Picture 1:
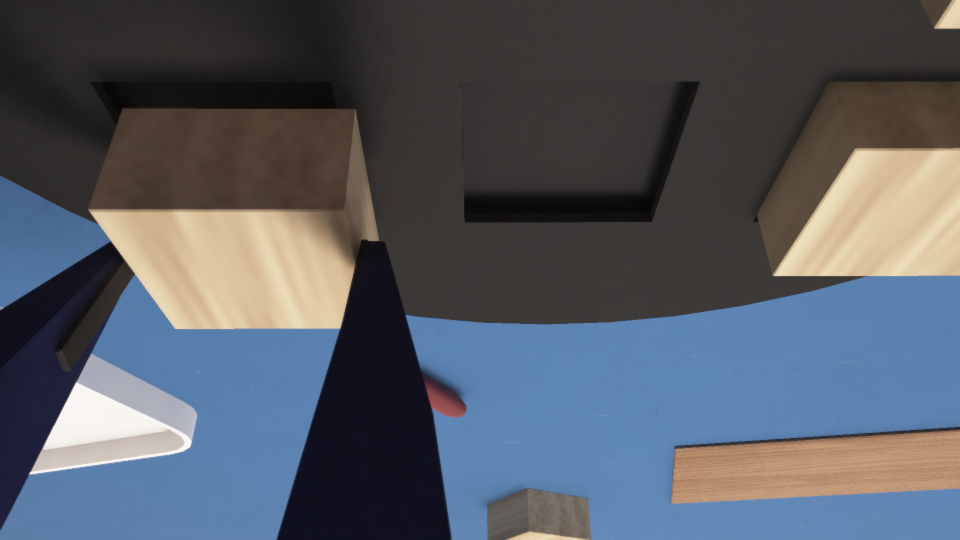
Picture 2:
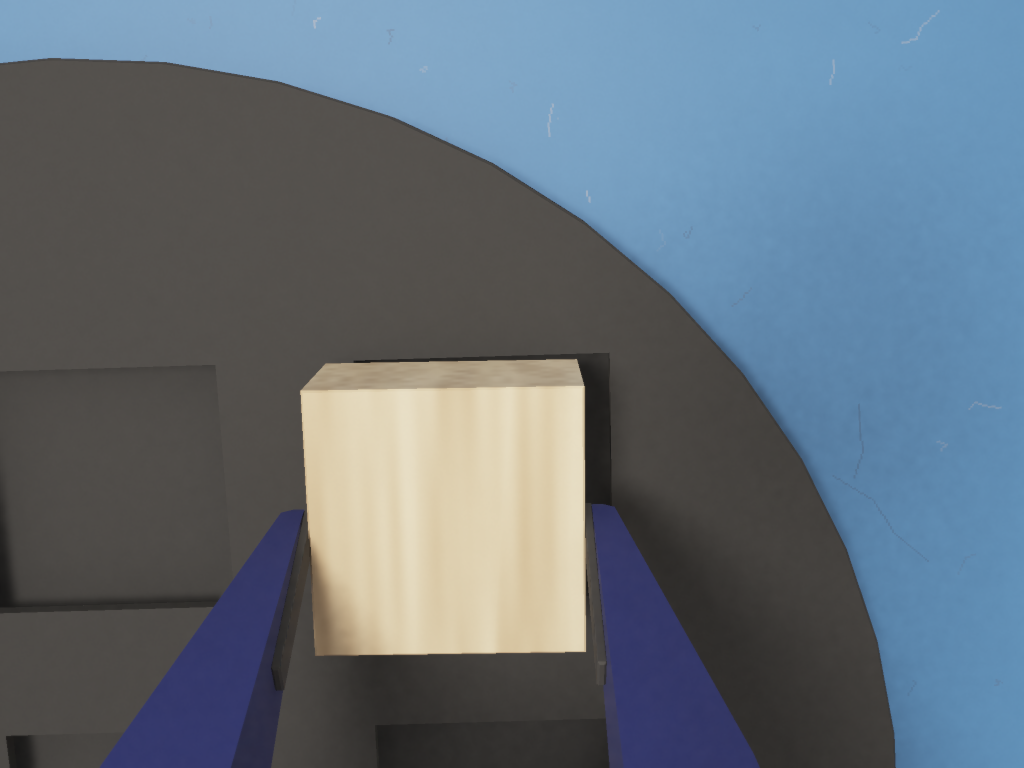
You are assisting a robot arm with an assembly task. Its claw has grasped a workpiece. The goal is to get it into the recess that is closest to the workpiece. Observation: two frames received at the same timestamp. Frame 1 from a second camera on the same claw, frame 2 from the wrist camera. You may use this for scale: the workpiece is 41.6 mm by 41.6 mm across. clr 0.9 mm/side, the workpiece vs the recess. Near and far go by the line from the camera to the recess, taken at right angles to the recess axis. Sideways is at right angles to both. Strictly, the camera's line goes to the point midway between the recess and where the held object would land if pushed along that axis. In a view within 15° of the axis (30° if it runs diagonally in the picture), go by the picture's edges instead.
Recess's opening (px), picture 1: (243, 161)
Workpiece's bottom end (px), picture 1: (266, 181)
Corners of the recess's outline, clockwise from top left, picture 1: (90, 82), (330, 81), (362, 222), (174, 222)
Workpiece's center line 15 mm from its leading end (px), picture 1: (255, 241)
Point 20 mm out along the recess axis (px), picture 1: (225, 241)
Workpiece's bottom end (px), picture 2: (454, 482)
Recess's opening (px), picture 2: (486, 480)
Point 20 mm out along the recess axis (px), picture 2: (483, 515)
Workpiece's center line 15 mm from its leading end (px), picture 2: (449, 508)
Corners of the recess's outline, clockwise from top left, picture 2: (353, 360), (609, 352), (613, 595), (367, 602)
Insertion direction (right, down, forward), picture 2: [0.00, -0.19, 0.98]
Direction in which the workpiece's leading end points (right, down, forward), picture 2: [0.01, -0.20, 0.98]
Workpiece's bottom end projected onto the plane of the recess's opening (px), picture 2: (456, 475)
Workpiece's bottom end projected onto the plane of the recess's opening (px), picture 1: (269, 164)

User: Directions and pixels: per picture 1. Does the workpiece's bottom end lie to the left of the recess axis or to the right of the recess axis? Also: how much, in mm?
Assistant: 5.2 mm right

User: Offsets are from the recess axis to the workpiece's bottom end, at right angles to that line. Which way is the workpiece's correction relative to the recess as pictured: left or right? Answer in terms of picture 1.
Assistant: Left

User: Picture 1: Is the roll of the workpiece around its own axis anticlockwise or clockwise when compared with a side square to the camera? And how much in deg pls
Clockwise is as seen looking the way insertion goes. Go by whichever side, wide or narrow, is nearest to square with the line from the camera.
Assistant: 19° anticlockwise

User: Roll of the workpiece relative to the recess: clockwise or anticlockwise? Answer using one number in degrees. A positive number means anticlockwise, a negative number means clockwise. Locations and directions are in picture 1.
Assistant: -1

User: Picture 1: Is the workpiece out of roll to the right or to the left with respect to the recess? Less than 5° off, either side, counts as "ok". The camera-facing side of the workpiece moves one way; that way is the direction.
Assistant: ok
